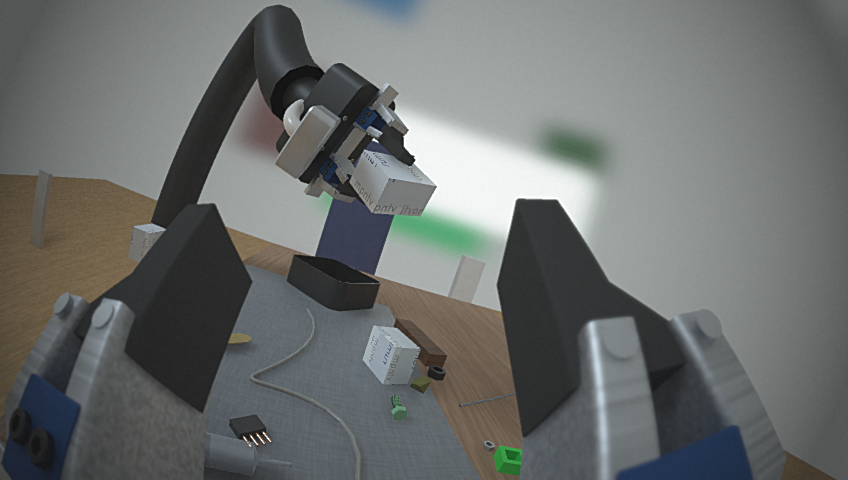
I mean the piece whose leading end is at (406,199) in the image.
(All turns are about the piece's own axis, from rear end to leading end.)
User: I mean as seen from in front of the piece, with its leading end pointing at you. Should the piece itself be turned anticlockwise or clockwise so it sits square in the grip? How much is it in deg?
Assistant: Clockwise, 16°

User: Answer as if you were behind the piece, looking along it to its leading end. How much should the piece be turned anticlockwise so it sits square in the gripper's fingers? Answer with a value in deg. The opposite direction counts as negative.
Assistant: +16

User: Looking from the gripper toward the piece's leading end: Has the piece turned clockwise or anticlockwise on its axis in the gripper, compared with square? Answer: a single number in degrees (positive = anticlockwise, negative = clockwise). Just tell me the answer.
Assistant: -16
